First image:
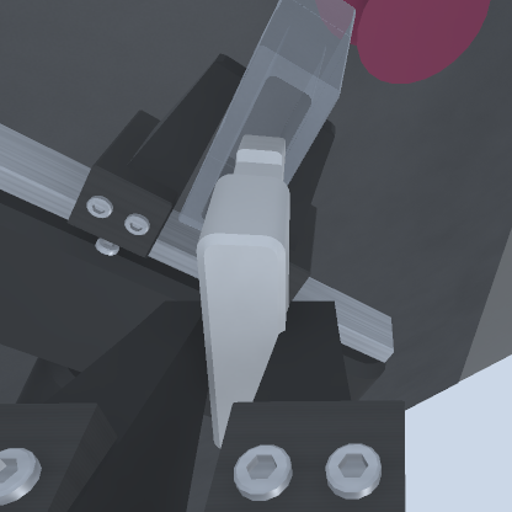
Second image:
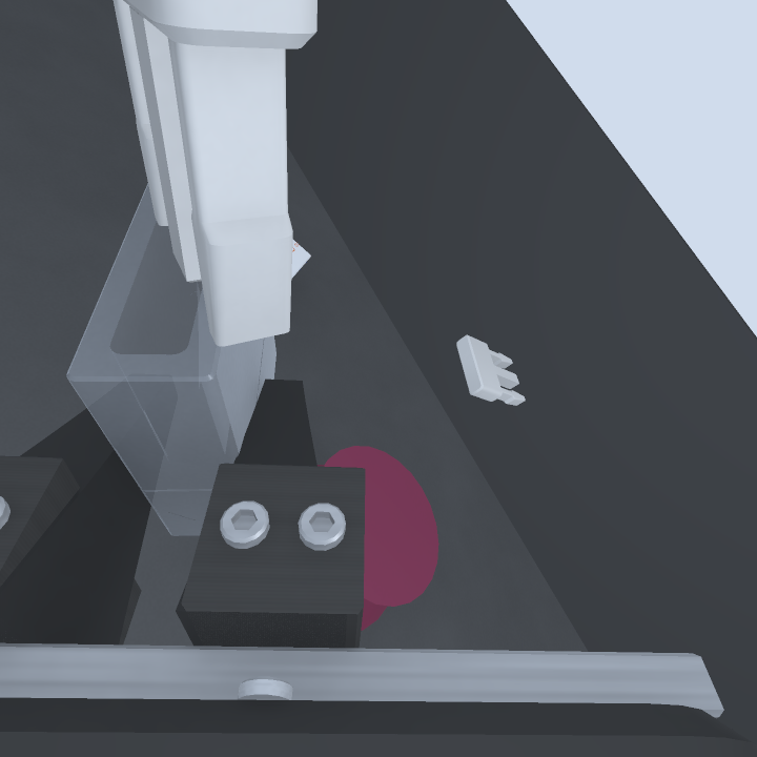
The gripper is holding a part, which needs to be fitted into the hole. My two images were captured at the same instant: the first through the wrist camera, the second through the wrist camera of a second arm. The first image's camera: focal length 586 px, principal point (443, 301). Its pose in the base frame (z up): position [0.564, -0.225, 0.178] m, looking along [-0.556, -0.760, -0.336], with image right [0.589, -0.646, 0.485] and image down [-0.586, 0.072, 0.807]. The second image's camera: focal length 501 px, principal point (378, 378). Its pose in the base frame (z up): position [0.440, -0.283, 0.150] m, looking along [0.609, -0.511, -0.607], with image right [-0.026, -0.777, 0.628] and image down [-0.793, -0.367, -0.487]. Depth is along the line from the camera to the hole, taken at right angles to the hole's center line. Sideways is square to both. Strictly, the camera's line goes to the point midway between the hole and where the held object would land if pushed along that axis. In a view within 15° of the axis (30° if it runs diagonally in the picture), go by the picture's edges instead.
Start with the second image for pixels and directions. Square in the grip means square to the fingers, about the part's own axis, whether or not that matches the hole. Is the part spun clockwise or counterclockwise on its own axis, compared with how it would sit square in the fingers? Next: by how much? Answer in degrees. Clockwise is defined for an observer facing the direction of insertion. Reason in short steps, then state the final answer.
Across its leading end, its midline runs from (180, 270) to (244, 261)
Square in the fingers, that would run from (181, 272) to (243, 259)
So it's rolled about 7° clockwise
Answer: clockwise, 7°

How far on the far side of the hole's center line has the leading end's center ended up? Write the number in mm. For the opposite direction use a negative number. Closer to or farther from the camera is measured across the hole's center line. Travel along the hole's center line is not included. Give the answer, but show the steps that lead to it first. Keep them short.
The second image: leading end at (213, 265), hole at (178, 251)
The first image: leading end at (265, 213), hole at (252, 162)
Let g be the gap along the axis, d the offset away from the second image's camera, and s the offset to the right in the second image
s ≈ 3.7 mm
In the second image it looks -2.3 mm out along the axis: 0.81 g + 0.59 d - 0.02 s = -2.3
In the first image it looks 8.5 mm out along the axis: 0.56 g - 0.81 d - 0.18 s = 8.5
Solving: g = 3.7 mm, d = -8.8 mm
Answer: -8.8

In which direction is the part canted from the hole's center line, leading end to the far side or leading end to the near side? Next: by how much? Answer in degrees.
near side, 10°

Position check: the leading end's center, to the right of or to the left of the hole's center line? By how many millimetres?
right, 3.7 mm

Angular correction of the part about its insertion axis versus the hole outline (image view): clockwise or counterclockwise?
clockwise

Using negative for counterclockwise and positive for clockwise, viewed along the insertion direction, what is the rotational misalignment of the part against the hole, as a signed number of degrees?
-25°
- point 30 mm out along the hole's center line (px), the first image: (215, 262)
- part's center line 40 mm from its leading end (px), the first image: (248, 339)
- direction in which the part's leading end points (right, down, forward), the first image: [-0.18, -0.58, 0.79]
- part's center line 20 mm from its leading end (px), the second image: (189, 76)
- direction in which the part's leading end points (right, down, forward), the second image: [-0.10, 0.76, 0.65]
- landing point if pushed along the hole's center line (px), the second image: (218, 288)
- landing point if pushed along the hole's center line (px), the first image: (268, 203)

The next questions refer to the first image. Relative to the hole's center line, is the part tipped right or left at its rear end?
right

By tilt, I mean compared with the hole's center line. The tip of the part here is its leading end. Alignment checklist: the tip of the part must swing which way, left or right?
right

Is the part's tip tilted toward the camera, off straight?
No.
